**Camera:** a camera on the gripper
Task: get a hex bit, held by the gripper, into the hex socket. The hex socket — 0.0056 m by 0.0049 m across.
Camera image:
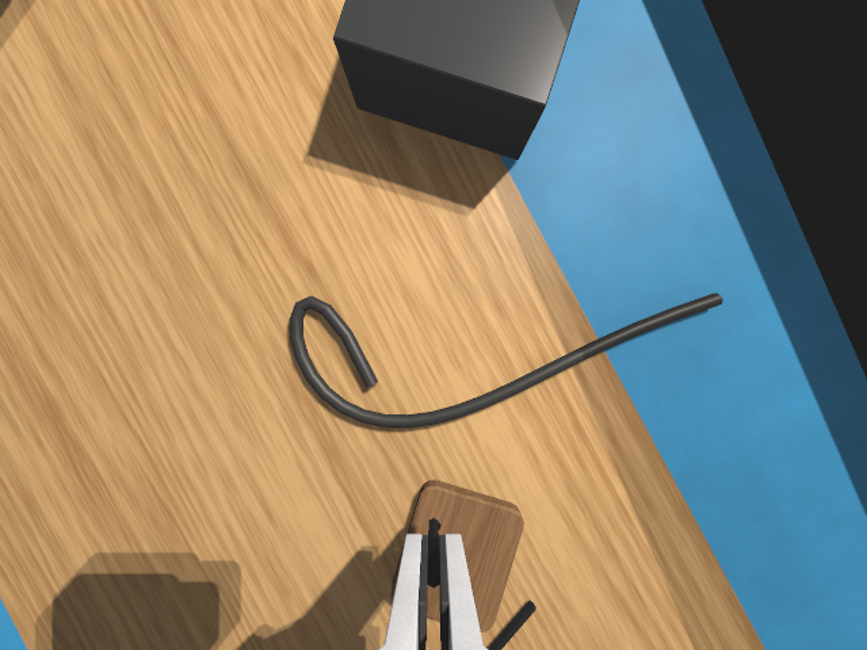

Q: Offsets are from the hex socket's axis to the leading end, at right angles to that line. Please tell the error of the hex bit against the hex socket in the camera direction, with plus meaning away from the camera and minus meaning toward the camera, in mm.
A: -11.9 mm
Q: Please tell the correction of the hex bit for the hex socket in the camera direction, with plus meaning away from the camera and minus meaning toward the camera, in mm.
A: +11.9 mm
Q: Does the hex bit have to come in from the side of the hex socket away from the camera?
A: No
